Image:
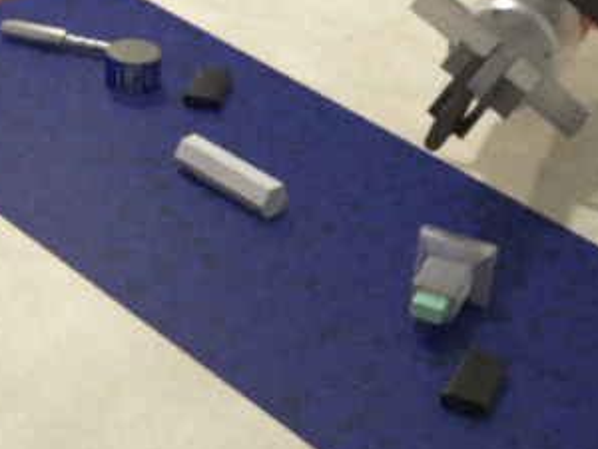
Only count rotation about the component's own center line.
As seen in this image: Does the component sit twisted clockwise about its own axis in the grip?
No

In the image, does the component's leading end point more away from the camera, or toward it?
Toward
